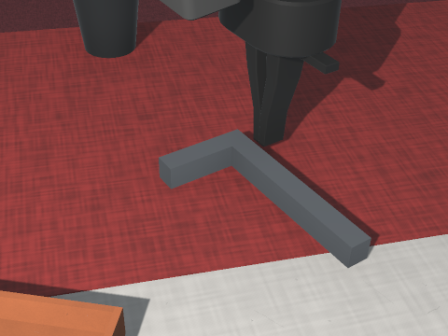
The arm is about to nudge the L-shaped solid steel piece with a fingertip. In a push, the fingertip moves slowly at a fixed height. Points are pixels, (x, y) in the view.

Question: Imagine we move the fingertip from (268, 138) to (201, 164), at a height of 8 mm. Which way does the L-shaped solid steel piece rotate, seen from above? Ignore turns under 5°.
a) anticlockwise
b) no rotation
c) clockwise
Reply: a
